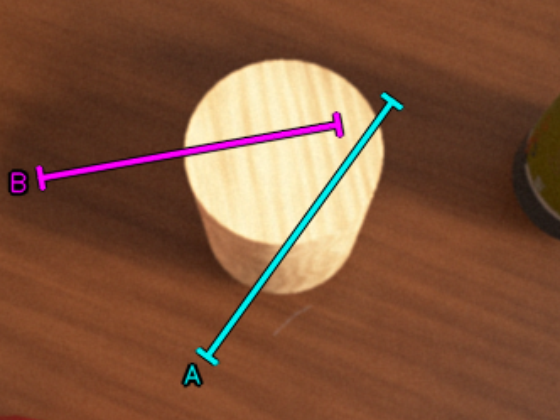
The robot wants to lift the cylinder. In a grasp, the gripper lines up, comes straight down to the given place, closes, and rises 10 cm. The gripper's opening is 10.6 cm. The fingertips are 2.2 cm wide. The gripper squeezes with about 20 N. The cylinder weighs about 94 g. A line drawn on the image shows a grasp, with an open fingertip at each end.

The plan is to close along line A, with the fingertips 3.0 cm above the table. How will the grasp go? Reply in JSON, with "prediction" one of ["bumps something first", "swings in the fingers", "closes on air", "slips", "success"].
{"prediction": "success"}
